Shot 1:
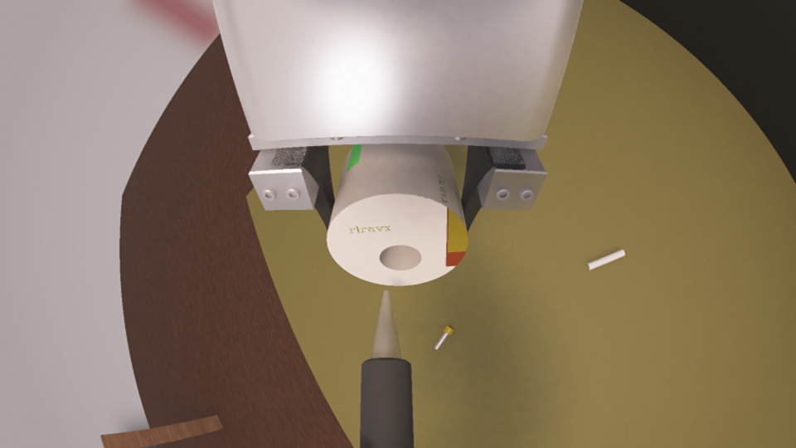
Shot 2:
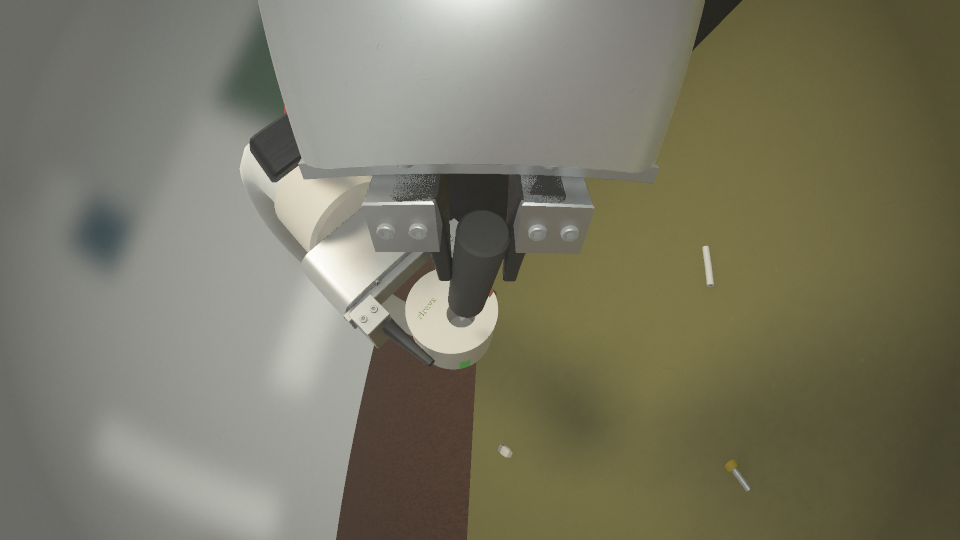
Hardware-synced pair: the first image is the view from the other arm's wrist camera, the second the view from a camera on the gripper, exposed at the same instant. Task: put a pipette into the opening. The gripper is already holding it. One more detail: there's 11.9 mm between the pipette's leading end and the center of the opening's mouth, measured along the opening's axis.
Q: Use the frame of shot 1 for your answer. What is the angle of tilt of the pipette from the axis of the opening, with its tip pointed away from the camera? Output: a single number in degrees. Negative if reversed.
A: -4

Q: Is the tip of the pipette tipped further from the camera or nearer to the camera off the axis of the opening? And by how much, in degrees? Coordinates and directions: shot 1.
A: 4 degrees nearer

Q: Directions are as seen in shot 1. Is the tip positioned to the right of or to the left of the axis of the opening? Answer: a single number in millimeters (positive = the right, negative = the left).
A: -5.1

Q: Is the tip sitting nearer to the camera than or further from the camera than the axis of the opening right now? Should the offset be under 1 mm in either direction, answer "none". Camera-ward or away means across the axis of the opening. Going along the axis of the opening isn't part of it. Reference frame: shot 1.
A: further

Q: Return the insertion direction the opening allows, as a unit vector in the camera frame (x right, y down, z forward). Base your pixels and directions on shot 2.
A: [-0.05, 0.45, 0.89]

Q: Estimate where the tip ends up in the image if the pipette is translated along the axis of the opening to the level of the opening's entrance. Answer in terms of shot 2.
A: (461, 326)

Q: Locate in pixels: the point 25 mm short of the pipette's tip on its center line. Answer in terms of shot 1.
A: (386, 356)

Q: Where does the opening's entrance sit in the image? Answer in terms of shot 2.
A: (461, 313)

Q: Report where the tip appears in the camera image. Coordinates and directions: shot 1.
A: (386, 291)

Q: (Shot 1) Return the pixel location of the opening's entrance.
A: (400, 258)

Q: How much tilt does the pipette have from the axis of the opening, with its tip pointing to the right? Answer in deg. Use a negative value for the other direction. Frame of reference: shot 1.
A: -2

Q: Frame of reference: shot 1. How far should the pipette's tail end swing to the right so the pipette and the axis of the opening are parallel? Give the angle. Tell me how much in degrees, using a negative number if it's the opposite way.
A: -2

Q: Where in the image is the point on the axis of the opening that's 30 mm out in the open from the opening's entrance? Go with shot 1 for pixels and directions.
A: (400, 330)

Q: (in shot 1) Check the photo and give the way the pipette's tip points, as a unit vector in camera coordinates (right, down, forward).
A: [-0.02, -0.77, 0.64]

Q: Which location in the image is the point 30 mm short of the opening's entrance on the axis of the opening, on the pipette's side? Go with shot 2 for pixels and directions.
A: (461, 292)

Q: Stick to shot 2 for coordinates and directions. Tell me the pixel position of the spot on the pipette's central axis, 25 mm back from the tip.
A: (466, 302)

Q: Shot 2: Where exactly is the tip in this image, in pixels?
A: (461, 318)

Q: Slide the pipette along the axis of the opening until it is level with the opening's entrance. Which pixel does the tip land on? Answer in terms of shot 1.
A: (387, 265)
